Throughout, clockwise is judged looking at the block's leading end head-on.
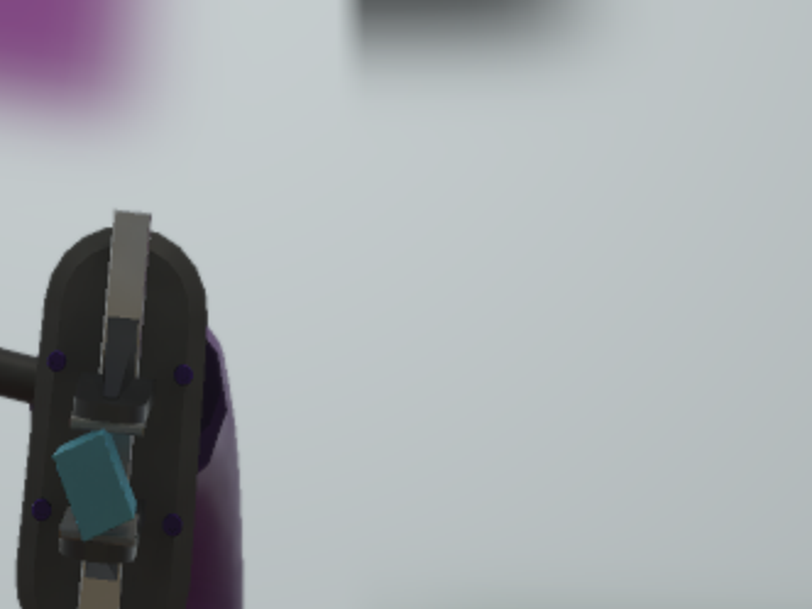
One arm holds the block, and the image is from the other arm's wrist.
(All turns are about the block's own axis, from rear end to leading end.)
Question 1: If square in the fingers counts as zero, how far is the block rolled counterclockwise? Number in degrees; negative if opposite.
+28
